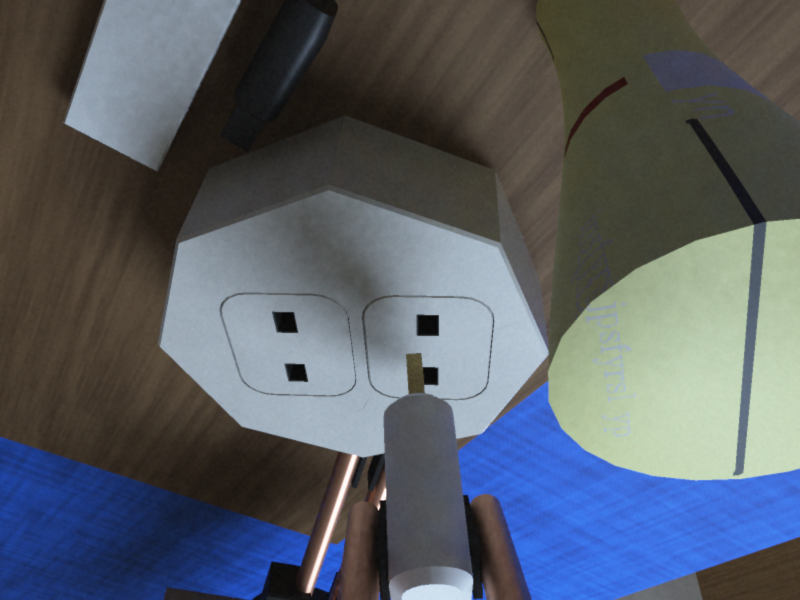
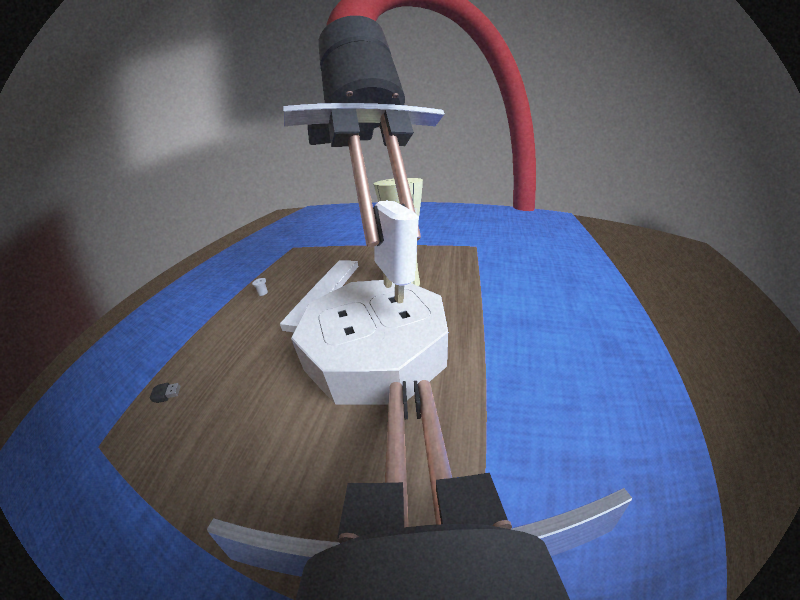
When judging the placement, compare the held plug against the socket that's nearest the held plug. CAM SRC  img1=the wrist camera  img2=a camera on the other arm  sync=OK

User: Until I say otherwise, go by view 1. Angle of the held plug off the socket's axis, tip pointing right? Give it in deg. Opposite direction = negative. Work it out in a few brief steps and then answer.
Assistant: Tip at (415, 384)
50 mm back along its center line: (428, 568)
If it were straight, that would be at (405, 564)
The difference has a component of 23.4 px right
At about 4.54 px/mm, that's 23.4 / 4.54 = 5.2 mm
Its tail end leans asin(5.2 / 50) = 6° that way, so its tip points left
Answer: -6

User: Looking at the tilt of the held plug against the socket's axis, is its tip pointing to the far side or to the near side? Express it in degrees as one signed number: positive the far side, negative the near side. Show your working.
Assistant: If it were straight, the held plug would be seen about 52° from end-on
It's seen about 54° from end-on
Its tail end leans 54 - 52 = 2° to the far side, so its tip points to the near side
Answer: -2

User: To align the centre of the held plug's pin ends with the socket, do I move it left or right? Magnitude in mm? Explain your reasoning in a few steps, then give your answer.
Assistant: Tip at (415, 384), socket at (427, 351)
Gap along the axis ≈ 12.1 mm
Pushed straight in, it lands at (416, 351)
Its miss has a component of 10.9 px left
Scale that way ≈ 3.5 px/mm
Offset = 10.9 / 3.5 = 3.1 mm
Answer: Right, 3.1 mm

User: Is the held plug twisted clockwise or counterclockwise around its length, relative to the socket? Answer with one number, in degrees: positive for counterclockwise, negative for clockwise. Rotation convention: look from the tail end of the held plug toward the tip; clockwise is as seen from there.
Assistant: 1
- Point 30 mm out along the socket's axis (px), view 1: (424, 441)
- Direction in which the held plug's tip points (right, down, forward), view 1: [-0.04, -0.72, 0.69]
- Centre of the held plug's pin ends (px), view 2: (393, 293)
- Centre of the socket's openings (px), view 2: (398, 306)
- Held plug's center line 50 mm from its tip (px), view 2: (394, 223)
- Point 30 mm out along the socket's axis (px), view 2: (395, 269)
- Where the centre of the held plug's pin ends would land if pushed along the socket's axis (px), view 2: (394, 307)

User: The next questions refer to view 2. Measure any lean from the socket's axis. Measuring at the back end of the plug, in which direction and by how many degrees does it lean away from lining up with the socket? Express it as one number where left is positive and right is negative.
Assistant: -6°

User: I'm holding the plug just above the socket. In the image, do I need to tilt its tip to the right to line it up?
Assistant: Yes
